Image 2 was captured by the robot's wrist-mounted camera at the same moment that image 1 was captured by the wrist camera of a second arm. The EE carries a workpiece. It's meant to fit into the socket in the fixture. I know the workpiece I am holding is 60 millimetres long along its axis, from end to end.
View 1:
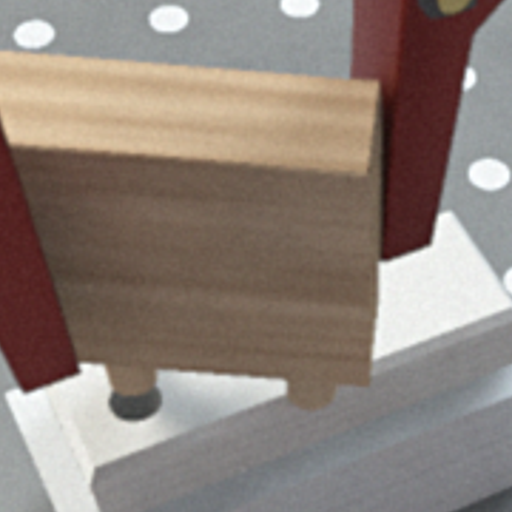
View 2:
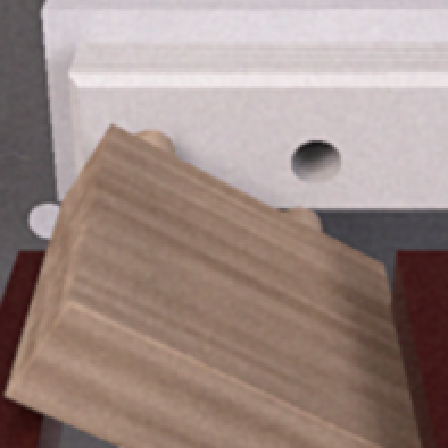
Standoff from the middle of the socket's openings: 1.5 mm
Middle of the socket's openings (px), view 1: (218,369)
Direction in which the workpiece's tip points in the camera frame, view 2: [0.00, -0.41, 0.91]
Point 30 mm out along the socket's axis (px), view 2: (229,261)
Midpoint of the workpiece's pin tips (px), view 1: (222,384)
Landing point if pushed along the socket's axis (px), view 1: (223,389)

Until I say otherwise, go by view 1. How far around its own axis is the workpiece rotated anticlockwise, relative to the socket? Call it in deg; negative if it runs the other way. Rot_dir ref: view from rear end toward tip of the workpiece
-31

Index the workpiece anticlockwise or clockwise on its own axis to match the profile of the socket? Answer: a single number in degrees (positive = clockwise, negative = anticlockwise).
-31
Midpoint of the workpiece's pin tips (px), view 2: (225,188)

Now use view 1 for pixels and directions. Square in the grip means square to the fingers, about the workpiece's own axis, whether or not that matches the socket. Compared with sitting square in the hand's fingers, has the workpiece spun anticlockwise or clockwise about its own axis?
Clockwise
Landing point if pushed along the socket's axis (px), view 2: (225,183)
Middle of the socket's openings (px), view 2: (230,162)

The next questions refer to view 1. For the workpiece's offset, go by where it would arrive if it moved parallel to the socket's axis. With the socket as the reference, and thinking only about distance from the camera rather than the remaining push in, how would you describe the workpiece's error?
Closer to the camera than the target

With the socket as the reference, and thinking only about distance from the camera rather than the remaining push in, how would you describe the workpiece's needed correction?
Further from the camera
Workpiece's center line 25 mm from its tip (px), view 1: (205,288)
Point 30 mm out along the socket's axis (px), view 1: (197,250)

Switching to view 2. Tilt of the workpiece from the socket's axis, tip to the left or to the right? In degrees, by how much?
0°
